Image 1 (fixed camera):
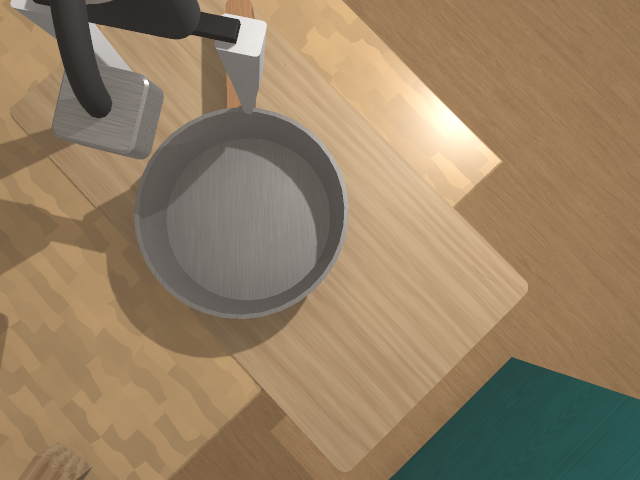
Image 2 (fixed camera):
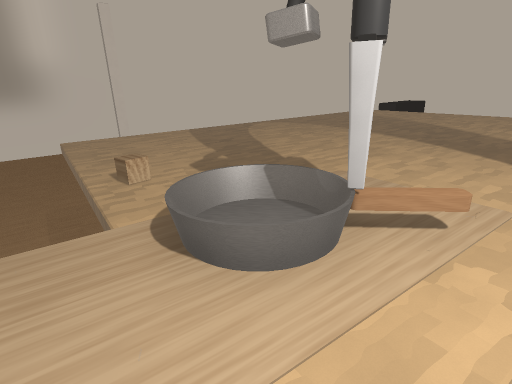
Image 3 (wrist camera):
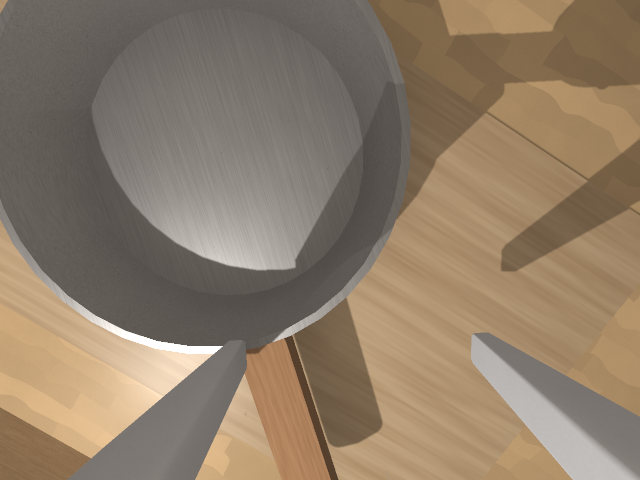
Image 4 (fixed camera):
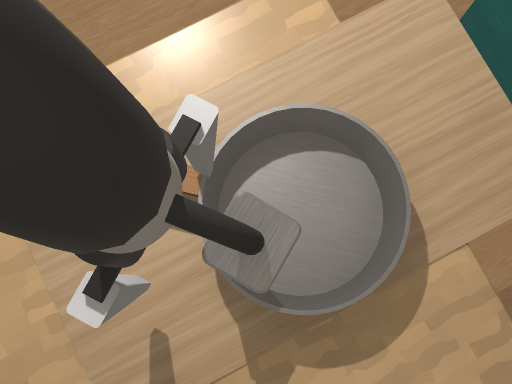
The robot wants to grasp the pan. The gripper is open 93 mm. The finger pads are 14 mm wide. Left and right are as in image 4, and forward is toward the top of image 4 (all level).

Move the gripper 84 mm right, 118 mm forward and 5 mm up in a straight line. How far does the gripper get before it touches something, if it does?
All the way
